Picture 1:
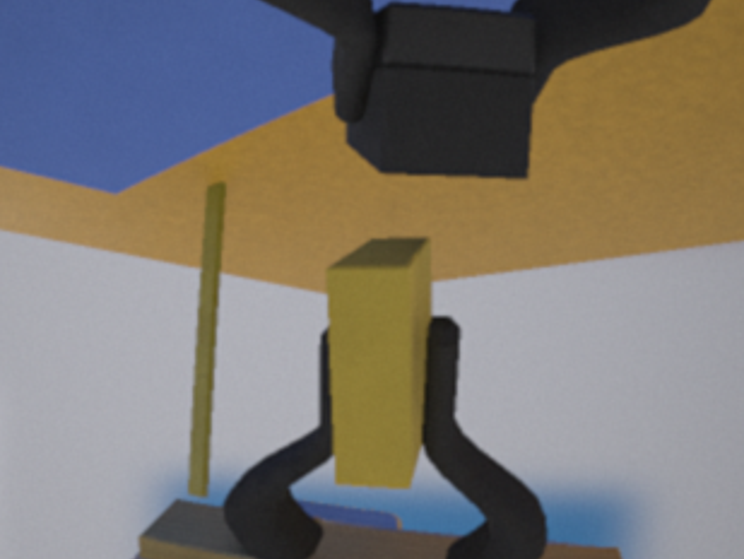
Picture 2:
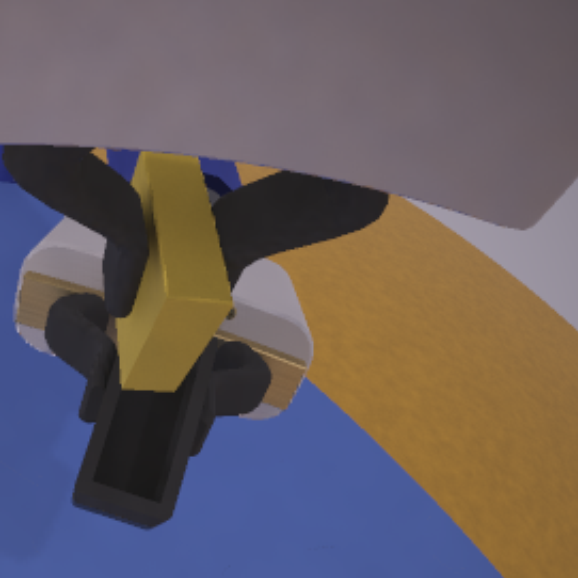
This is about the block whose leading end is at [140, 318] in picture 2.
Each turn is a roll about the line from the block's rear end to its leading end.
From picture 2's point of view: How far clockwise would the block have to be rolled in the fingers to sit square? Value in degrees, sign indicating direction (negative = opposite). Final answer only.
0
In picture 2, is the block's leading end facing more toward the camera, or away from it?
away
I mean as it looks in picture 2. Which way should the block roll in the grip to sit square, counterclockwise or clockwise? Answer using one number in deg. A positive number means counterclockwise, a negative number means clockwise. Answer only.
0
